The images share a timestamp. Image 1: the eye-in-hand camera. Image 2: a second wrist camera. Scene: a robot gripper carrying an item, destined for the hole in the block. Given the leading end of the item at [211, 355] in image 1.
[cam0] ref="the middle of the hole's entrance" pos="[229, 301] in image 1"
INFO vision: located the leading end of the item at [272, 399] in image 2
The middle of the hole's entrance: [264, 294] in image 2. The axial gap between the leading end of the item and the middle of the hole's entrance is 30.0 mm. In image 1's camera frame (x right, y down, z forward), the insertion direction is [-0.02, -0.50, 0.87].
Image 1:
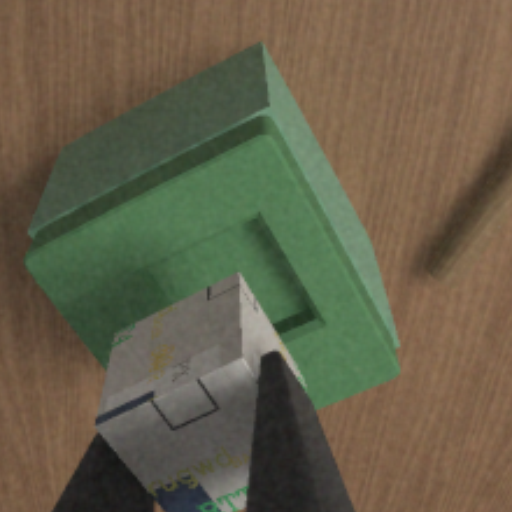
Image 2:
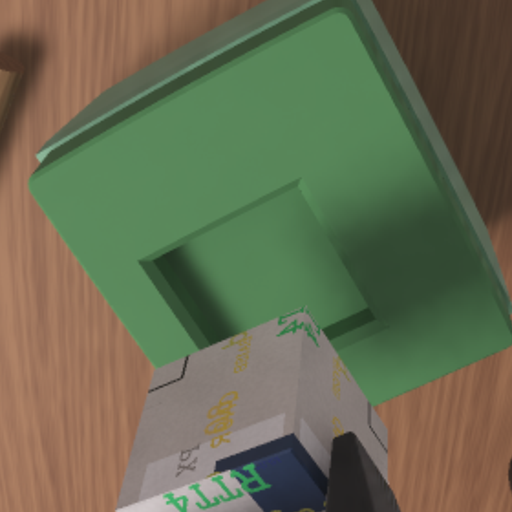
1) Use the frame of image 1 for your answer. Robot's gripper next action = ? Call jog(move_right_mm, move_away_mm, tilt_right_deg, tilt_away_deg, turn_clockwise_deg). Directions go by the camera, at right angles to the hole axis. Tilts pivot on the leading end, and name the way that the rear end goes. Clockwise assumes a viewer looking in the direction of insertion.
jog(3.3, 4.8, -2, 6, 0)
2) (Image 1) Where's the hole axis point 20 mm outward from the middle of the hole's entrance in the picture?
[226, 347]
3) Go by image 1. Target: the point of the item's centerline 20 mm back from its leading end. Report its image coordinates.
[210, 408]
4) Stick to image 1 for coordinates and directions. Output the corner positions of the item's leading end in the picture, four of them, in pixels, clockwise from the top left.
[115, 332], [238, 270], [304, 377], [187, 431]
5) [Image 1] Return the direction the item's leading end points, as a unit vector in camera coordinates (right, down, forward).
[-0.06, -0.41, 0.91]
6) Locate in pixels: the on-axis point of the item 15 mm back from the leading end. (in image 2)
[265, 457]
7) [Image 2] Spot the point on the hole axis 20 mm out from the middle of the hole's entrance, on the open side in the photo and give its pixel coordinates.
[258, 346]
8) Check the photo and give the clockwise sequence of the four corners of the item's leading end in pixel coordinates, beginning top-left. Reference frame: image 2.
[154, 368], [305, 304], [387, 428], [244, 479]
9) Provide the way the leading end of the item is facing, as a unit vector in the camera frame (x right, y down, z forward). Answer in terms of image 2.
[0.02, -0.58, 0.81]
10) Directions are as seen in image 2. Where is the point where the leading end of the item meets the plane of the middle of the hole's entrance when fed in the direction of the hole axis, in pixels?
[279, 316]
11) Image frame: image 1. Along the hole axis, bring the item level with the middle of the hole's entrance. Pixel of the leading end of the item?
[217, 284]
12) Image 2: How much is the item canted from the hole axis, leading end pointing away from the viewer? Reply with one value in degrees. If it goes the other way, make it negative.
-6
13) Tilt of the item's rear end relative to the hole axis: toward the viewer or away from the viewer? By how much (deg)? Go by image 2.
6° away
